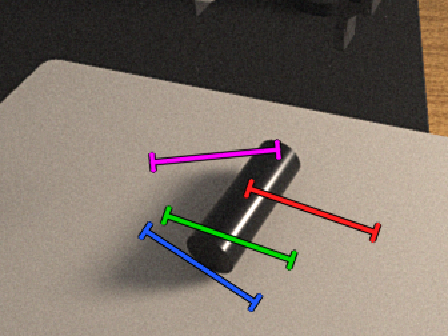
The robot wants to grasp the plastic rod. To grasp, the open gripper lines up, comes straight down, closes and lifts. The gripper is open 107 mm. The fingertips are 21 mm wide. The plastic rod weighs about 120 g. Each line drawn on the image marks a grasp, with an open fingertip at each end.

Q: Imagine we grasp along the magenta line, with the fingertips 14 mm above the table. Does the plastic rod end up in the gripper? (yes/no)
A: no
